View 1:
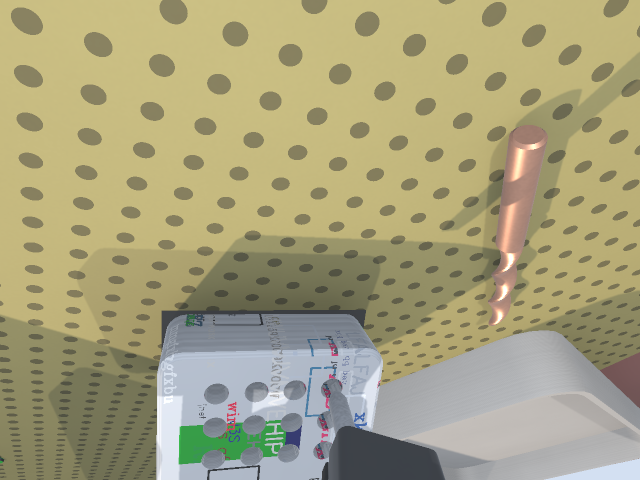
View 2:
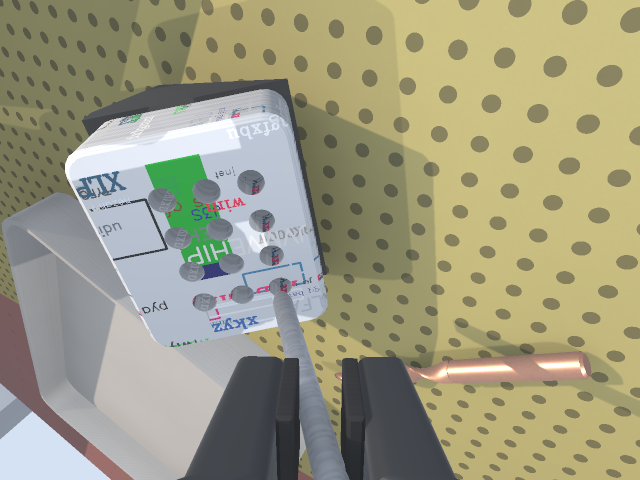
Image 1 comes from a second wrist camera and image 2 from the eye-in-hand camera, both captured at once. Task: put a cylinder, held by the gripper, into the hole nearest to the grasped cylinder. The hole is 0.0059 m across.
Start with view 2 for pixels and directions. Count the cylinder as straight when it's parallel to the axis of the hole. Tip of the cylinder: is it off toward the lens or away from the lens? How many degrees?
Away from the lens, 10°

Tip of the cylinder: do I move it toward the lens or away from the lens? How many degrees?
Toward the lens, 10°

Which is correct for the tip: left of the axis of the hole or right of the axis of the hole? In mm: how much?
0.0 mm

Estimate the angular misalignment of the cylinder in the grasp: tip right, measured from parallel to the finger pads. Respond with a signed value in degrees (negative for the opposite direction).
-13

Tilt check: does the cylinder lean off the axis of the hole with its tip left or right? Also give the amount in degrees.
Left, 6°

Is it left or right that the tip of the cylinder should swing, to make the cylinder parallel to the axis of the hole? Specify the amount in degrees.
Right, 6°
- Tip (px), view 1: [336, 396]
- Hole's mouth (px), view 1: [331, 388]
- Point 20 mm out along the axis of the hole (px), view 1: [354, 444]
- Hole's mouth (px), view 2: [280, 287]
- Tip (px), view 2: [281, 296]
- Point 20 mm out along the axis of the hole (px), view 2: [283, 345]
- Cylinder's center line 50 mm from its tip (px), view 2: [328, 468]
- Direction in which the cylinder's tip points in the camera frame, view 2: [-0.21, -0.36, 0.91]
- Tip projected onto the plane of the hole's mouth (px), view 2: [280, 288]
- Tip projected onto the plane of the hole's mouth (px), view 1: [333, 388]

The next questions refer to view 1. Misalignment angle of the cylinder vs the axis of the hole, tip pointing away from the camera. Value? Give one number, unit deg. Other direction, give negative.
11

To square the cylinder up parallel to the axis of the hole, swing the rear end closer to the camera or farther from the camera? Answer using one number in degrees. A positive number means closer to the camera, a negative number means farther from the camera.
-11
